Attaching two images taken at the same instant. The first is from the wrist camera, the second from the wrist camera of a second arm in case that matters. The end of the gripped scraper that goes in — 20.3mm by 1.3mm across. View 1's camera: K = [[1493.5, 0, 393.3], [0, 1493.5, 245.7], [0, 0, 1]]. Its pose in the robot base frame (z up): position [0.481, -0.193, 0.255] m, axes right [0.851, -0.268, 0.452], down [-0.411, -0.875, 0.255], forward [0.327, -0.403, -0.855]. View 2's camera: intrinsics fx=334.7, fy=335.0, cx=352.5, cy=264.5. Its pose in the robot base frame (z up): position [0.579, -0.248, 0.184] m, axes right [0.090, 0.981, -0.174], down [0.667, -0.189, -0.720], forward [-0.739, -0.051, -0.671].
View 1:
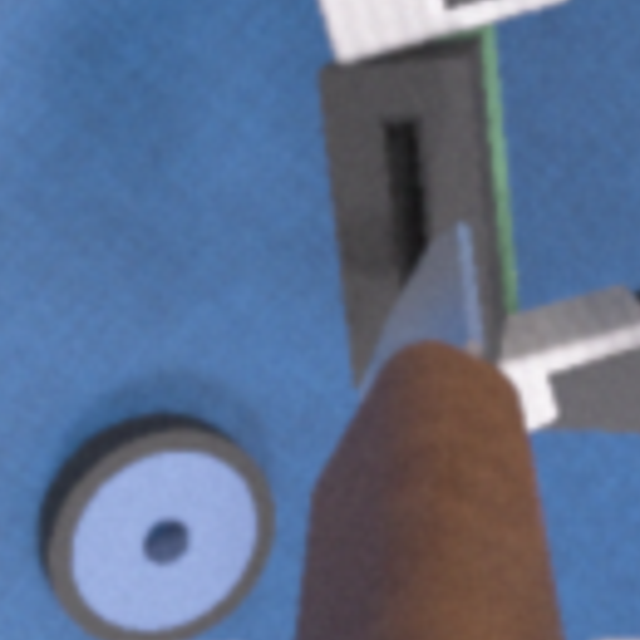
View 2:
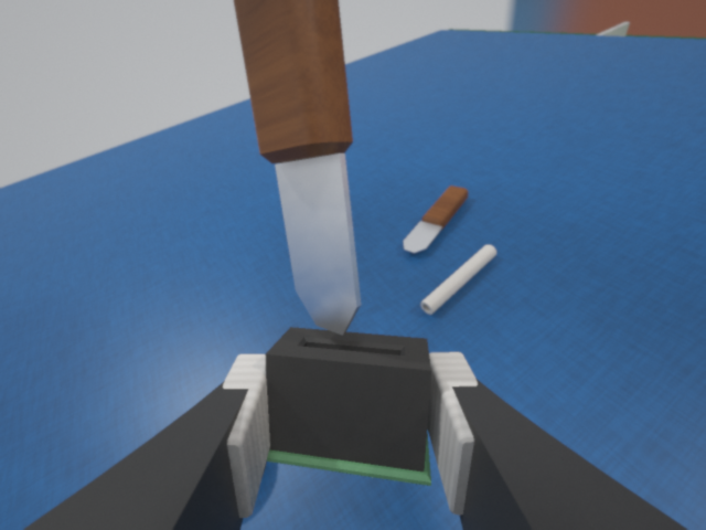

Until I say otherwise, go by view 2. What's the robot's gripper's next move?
Tilt the gripped scraper's tail end 7° to the right and 4° further from the camera, pivoting on its tip. Roll it 34° anticlockwise, as seen from its tail end. Shift the gripped scraper 4.9 mm to the right. Then push it straight in.
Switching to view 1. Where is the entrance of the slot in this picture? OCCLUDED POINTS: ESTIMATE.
[408, 227]
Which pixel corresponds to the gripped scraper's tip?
[413, 281]
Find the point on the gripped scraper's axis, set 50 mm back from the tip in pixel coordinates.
[417, 523]
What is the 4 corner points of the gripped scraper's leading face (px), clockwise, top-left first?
[430, 244], [436, 247], [395, 317], [390, 314]
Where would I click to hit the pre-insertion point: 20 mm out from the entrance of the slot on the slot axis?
[386, 274]
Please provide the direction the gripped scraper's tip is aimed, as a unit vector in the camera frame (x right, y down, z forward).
[0.01, -0.33, 0.94]
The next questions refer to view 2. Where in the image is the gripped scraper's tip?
[330, 329]
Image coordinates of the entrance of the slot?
[351, 345]
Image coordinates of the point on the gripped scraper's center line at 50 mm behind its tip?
[296, 89]
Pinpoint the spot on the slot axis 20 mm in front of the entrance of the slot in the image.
[353, 260]
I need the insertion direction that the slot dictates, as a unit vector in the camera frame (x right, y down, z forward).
[-0.02, 0.98, 0.19]
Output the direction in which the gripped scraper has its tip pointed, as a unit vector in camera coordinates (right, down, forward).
[0.11, 0.96, 0.27]
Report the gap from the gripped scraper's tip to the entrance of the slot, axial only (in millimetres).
3.6 mm
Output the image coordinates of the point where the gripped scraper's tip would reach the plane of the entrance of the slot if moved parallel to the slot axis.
[329, 344]
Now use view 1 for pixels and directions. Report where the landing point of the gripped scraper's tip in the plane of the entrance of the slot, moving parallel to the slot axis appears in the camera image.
[416, 272]
